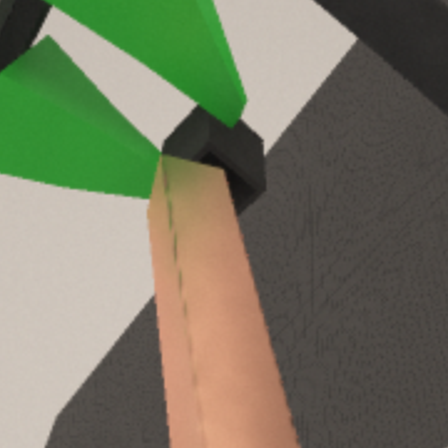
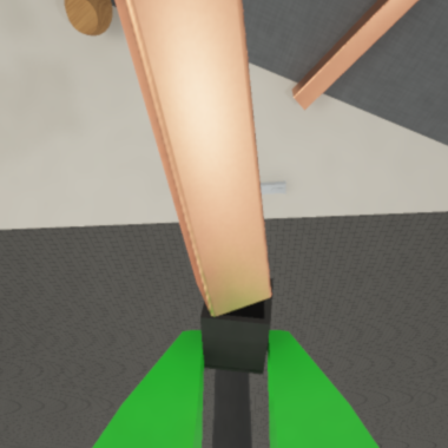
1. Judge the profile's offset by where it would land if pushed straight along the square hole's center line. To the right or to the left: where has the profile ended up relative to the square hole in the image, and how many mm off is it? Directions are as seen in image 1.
To the left, 6 mm
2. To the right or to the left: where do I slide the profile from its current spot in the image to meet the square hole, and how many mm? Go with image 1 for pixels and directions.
To the right, 6 mm
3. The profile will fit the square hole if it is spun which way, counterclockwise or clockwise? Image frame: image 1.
clockwise
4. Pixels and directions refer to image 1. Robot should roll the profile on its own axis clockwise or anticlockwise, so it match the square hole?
clockwise
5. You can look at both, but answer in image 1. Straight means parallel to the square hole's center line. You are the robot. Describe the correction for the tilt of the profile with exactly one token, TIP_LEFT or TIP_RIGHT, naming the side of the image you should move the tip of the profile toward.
TIP_RIGHT
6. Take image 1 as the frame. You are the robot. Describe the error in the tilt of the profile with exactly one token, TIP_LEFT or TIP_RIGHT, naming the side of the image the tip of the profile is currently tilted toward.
TIP_LEFT
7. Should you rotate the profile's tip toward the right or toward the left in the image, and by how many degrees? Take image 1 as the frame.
Toward the right, 7°
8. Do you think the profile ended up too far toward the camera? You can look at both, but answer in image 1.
Yes
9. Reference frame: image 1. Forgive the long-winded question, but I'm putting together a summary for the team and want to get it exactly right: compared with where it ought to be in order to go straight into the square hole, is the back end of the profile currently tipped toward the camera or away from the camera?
Toward
